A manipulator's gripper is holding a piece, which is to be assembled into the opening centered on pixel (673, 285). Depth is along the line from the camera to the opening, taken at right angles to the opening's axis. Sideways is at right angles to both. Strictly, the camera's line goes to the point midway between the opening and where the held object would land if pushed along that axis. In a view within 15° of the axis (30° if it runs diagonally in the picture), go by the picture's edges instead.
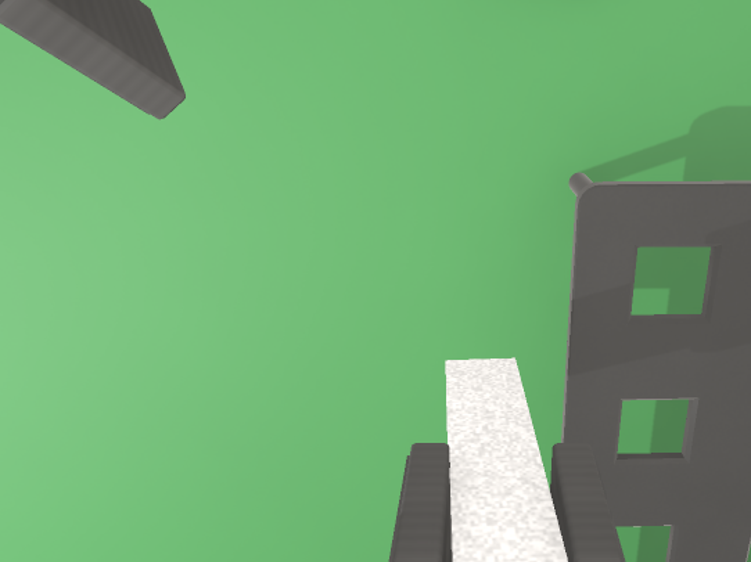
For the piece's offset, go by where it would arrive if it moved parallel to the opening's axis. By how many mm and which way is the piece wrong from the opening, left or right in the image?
45.7 mm left
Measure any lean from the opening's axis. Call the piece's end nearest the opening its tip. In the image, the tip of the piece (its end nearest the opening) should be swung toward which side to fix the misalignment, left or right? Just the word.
right
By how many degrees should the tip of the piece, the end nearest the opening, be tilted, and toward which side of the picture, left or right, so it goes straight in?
1.9° to the right
